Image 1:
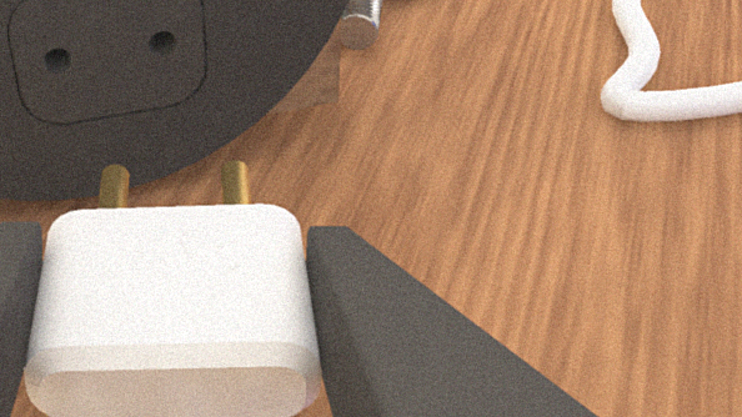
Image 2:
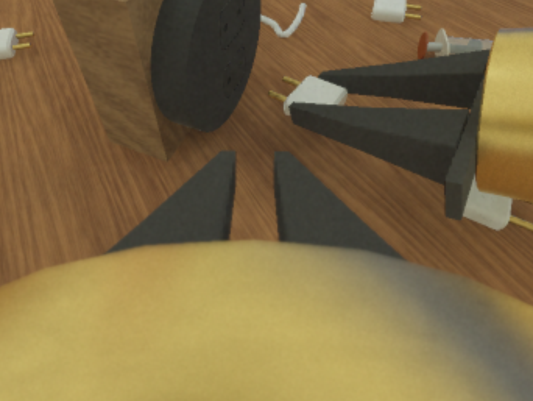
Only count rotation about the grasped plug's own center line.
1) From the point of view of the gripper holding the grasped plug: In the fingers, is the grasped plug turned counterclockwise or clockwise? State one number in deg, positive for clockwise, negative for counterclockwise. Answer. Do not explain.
-3.3
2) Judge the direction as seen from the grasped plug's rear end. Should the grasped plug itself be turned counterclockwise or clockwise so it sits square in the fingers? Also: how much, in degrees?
3.3 degrees clockwise
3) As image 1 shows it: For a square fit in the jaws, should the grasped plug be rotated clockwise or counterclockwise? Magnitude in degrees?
3.3 degrees clockwise
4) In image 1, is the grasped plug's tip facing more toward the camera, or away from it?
away
